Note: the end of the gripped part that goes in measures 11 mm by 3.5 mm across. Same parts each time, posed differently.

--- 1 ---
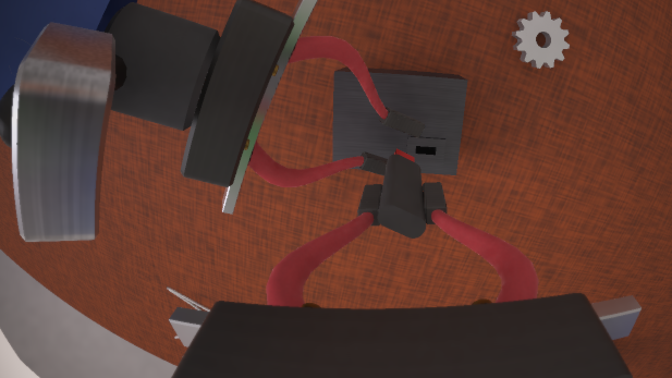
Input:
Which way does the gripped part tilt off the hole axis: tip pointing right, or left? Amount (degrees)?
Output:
0.0°

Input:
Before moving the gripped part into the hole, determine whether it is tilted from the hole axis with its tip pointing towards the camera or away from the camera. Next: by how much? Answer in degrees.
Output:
0.0°

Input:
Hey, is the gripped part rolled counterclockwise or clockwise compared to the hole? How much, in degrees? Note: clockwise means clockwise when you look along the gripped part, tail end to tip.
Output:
24.2° clockwise

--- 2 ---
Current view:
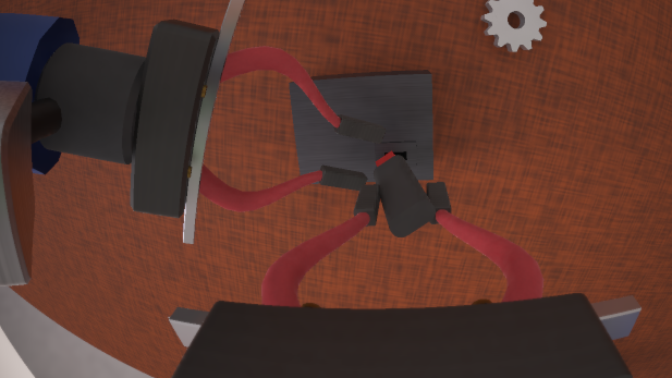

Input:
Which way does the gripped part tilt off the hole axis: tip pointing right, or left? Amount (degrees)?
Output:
10.7° left

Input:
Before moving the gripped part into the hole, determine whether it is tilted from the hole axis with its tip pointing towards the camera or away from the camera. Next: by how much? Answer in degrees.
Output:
3.0° away

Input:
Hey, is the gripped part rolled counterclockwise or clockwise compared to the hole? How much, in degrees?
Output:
29.9° counterclockwise

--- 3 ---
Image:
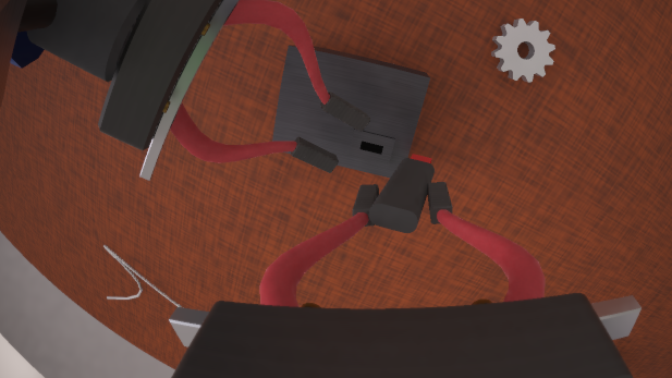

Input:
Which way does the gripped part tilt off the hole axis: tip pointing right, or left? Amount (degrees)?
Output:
10.7° right

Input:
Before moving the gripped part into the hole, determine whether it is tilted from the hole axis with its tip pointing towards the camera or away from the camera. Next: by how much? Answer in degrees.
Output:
1.5° away

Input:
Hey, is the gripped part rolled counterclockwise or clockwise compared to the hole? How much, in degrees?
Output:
3.9° counterclockwise

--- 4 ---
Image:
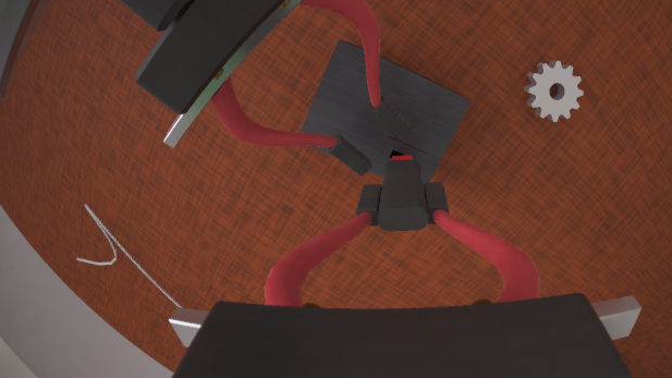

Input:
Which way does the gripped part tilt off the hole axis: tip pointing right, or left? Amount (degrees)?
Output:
0.0°

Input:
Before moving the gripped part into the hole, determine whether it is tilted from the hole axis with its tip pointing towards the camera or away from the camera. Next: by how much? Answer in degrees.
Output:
0.0°

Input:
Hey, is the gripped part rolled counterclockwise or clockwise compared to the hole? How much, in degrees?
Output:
27.5° counterclockwise

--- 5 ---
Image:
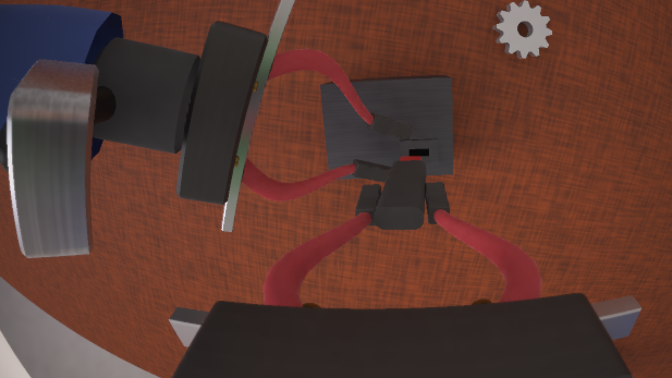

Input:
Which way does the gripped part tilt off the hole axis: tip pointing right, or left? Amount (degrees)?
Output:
3.6° right

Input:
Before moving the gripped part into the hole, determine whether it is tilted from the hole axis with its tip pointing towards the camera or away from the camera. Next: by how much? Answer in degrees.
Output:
0.6° away

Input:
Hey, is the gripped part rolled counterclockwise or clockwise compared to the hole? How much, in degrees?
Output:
0.5° clockwise

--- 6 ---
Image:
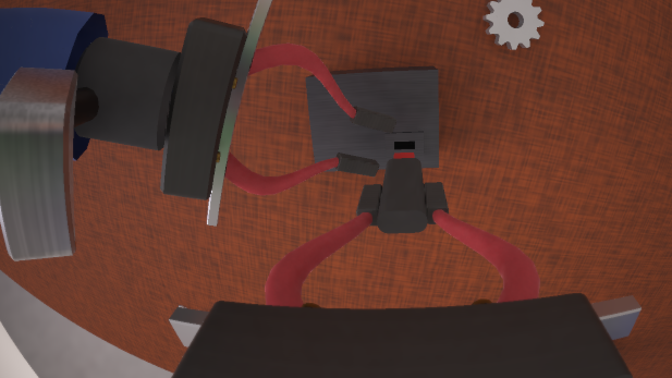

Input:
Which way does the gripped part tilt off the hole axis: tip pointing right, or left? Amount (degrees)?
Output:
0.0°

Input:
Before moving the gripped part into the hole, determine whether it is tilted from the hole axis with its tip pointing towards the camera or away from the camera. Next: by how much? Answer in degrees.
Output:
0.0°

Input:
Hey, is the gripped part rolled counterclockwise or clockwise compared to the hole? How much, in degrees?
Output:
0.0°

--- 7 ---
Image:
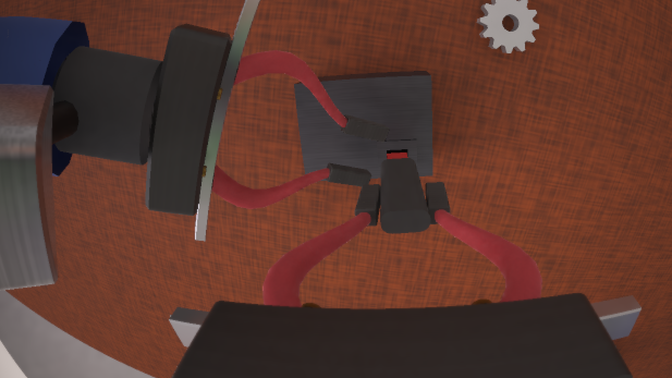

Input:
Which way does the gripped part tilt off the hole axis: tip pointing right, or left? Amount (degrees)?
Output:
2.4° left

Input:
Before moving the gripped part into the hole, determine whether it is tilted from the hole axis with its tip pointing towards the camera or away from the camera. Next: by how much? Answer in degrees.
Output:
0.1° away

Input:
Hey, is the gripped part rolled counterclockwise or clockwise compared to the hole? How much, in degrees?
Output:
0.0°

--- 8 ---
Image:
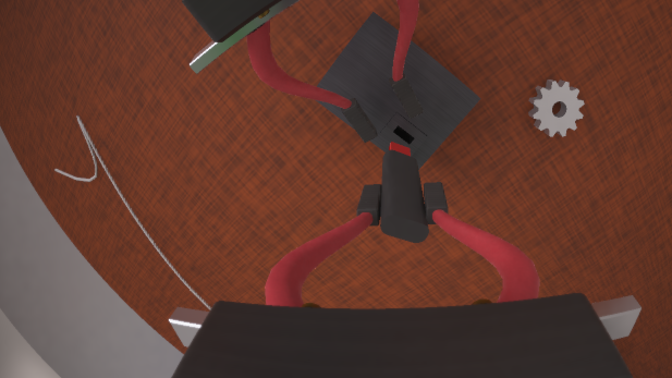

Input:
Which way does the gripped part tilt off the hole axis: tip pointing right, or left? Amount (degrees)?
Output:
3.2° left

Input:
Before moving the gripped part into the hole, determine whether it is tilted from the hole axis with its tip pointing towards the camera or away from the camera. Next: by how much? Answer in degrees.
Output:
5.9° towards

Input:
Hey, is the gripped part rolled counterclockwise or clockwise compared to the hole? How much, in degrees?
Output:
15.7° counterclockwise
